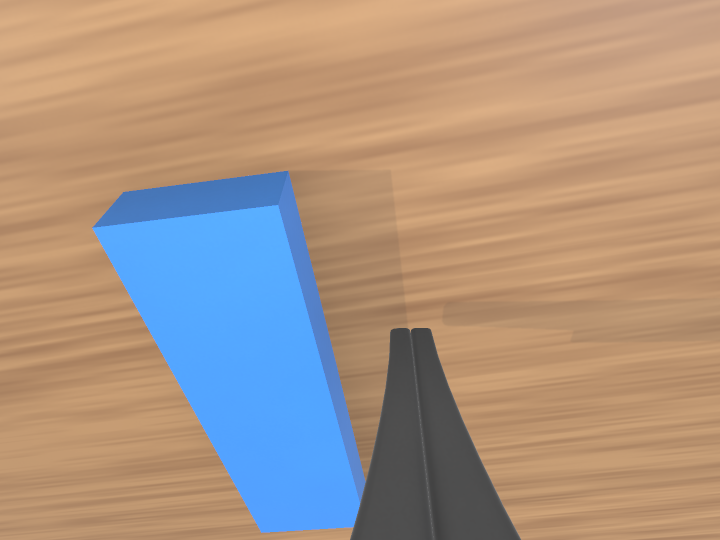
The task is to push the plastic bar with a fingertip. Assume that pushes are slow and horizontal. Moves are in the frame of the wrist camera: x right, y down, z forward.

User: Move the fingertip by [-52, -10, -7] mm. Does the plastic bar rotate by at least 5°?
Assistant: Yes.

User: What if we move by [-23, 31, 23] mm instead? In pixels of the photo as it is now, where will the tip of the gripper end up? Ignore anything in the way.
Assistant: [327, 428]

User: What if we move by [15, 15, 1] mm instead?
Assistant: [465, 392]
